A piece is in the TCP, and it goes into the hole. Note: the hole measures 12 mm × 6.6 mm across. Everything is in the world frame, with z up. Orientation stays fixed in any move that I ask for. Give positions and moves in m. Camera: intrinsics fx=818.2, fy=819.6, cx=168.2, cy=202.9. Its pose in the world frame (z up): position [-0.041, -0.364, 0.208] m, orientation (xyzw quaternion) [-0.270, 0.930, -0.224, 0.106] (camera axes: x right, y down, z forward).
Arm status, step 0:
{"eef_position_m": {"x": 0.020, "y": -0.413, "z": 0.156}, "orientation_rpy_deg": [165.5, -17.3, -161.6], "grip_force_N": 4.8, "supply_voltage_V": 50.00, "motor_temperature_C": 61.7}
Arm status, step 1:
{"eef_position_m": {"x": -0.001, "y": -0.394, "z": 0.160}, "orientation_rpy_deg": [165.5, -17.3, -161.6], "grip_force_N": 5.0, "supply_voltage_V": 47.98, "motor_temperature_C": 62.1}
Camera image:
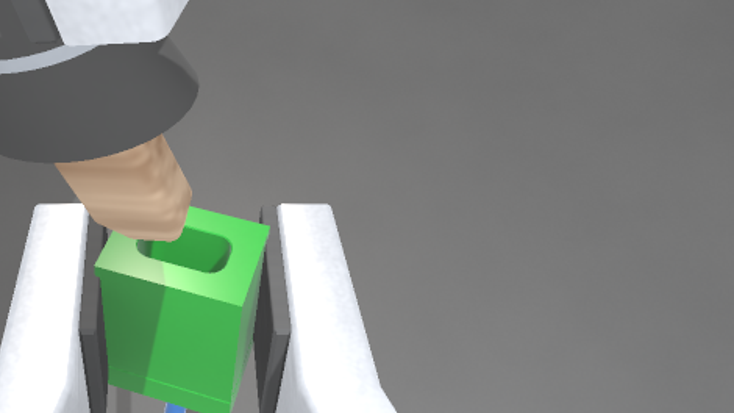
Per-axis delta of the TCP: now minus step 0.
{"x": -0.021, "y": 0.019, "z": 0.004}
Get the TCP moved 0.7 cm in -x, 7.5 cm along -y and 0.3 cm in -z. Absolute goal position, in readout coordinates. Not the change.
{"x": -0.008, "y": -0.469, "z": 0.157}
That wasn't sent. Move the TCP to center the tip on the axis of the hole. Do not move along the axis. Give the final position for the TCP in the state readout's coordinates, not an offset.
{"x": 0.001, "y": -0.403, "z": 0.157}
